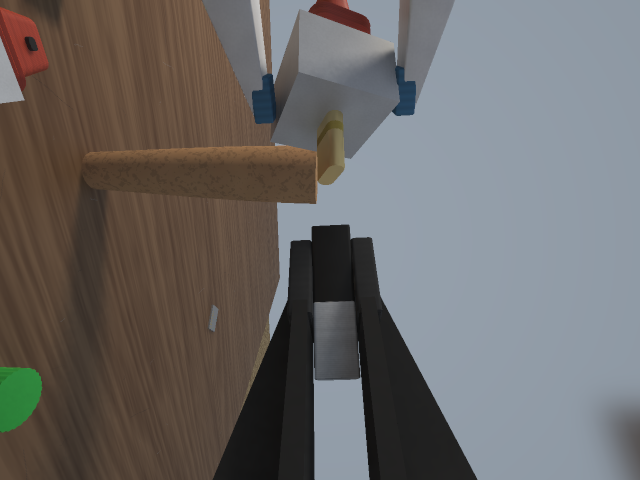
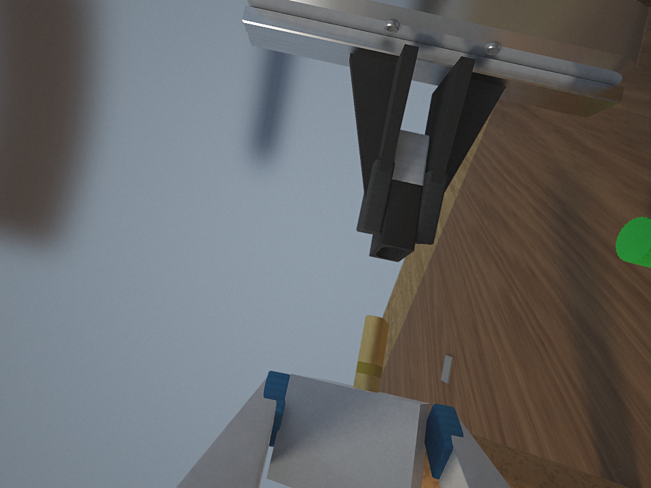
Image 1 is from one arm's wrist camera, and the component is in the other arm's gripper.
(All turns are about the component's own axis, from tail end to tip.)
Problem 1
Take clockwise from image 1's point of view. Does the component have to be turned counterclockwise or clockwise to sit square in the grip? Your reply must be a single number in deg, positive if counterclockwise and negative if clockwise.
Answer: +24

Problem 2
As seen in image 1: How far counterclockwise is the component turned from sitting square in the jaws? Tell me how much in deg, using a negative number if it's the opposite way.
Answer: -24

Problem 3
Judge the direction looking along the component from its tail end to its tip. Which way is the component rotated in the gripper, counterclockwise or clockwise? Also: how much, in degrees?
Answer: Counterclockwise, 24°

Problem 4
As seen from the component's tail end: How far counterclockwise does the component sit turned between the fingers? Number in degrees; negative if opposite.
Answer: +24

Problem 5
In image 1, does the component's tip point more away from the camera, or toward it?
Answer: Toward
